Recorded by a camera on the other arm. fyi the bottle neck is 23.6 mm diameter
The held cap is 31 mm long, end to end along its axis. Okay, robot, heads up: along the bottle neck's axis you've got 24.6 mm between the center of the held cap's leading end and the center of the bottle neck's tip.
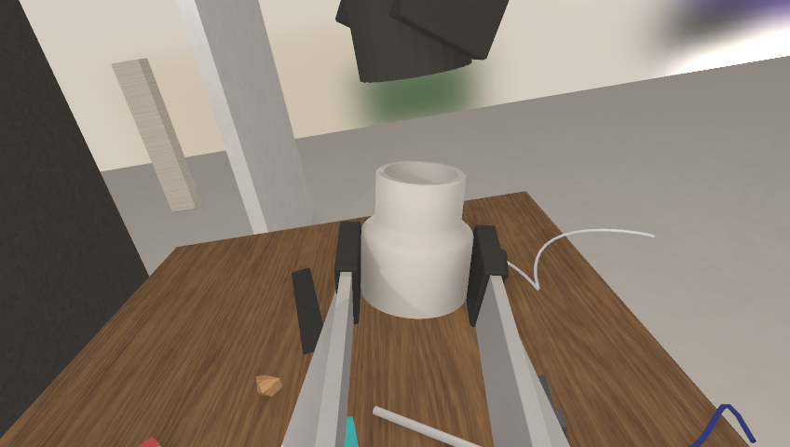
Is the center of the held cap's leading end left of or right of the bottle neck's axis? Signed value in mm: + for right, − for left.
-3.0

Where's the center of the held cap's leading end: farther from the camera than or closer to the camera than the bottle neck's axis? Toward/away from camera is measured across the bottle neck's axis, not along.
Farther

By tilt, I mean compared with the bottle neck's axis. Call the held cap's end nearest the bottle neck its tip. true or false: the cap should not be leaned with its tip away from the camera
true

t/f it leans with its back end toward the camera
true
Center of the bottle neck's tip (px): (421, 171)
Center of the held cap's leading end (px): (415, 71)
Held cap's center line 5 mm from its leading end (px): (412, 50)
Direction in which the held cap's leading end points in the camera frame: [0.16, 0.90, 0.41]
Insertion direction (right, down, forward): [-0.04, 0.92, 0.38]
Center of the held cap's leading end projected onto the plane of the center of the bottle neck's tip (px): (410, 166)
